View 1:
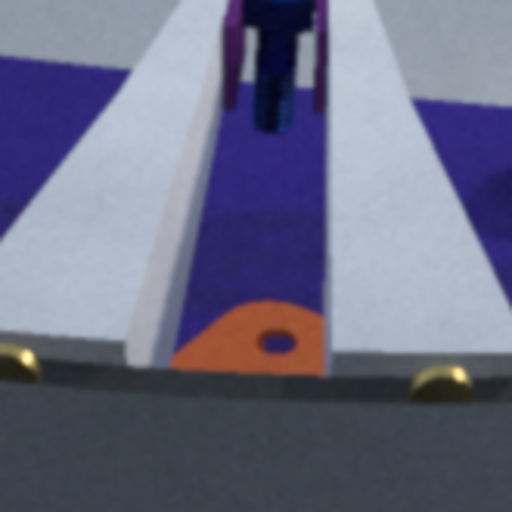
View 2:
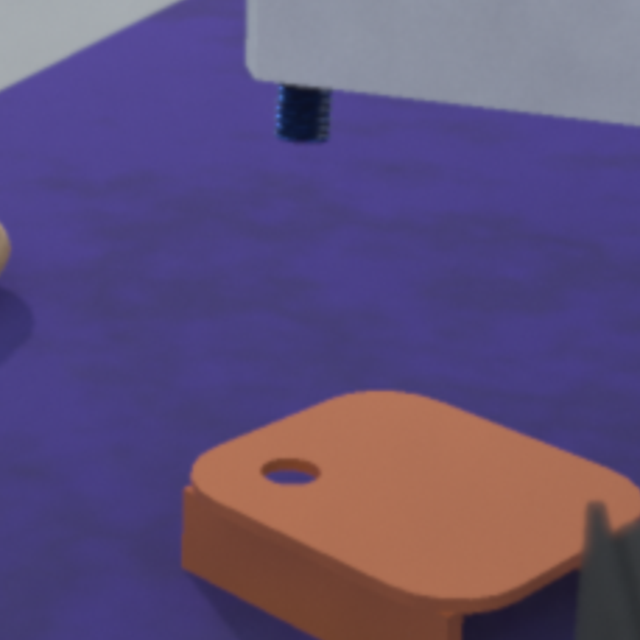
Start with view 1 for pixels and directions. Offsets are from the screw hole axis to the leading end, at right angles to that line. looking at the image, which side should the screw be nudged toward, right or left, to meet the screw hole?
right
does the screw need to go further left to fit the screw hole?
no
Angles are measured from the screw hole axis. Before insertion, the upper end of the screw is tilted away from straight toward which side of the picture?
Right
